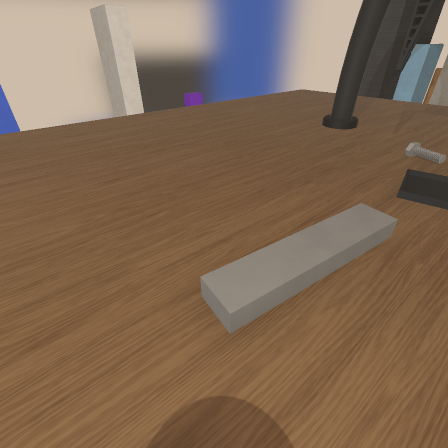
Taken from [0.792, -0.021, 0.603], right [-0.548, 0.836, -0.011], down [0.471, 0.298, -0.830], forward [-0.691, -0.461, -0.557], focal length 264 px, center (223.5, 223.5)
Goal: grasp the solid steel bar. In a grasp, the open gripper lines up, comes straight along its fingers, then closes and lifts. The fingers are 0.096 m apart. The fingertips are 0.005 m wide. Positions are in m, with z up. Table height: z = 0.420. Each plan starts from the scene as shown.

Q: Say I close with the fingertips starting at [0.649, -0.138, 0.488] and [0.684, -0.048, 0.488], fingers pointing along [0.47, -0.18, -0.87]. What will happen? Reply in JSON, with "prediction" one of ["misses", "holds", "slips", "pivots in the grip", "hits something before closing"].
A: {"prediction": "misses"}

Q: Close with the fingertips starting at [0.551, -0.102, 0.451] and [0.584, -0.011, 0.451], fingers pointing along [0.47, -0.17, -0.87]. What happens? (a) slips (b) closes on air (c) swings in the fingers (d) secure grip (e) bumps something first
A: b

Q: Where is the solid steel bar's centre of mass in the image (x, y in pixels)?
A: [310, 253]
